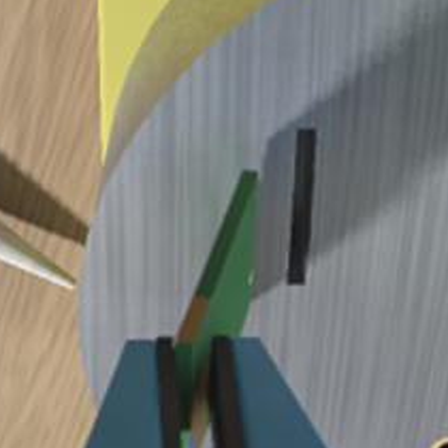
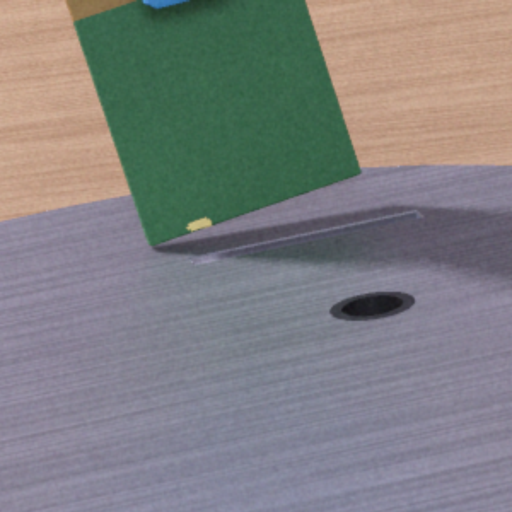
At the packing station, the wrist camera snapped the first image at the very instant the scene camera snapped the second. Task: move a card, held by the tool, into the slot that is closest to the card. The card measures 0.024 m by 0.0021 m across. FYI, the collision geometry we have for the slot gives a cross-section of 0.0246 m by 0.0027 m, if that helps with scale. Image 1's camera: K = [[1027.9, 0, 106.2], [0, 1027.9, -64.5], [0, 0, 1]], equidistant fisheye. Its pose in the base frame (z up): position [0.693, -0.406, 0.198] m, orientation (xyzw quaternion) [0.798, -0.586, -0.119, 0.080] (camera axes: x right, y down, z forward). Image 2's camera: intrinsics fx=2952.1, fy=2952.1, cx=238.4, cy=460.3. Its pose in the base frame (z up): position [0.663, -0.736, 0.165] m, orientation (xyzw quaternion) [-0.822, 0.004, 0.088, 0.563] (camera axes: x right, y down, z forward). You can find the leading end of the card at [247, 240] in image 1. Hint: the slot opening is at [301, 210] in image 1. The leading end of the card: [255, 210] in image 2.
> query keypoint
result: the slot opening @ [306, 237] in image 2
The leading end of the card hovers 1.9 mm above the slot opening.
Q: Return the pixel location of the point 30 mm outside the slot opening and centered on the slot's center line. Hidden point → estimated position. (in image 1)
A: [320, 347]
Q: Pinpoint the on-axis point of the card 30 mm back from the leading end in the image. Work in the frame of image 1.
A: [187, 401]
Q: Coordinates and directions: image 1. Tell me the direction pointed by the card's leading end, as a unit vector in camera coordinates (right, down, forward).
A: [0.33, -0.38, 0.87]
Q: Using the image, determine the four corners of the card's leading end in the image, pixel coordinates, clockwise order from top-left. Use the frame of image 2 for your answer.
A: [148, 246], [358, 173], [362, 173], [150, 246]
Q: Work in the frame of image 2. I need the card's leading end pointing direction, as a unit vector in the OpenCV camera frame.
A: [0.32, 0.94, 0.14]
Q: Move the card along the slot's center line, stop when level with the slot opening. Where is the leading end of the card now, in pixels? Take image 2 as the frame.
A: [258, 227]
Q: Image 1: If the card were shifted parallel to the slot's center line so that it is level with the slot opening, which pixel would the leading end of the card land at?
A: [246, 233]
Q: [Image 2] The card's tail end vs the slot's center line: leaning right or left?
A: Left
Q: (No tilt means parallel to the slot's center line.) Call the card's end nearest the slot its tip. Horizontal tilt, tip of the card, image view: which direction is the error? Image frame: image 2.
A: Right
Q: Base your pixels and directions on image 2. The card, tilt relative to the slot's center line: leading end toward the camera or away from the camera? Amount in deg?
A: Toward, 12°
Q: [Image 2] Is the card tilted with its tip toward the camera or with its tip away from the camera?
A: It's tilted 12° with its tip toward the camera.
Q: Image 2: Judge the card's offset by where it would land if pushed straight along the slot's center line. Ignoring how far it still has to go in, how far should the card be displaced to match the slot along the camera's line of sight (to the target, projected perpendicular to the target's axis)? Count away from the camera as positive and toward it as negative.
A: -6.5 mm
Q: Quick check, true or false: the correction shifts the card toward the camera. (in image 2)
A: True
